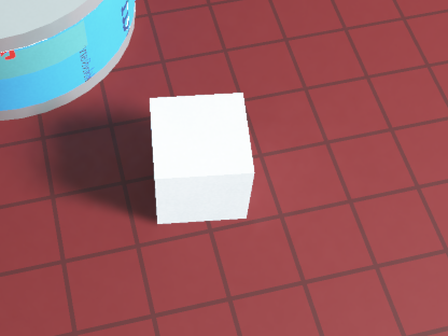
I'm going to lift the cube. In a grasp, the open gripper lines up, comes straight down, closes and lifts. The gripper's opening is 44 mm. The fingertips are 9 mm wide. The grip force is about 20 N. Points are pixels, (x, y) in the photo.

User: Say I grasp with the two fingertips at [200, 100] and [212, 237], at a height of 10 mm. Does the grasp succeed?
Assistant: Yes
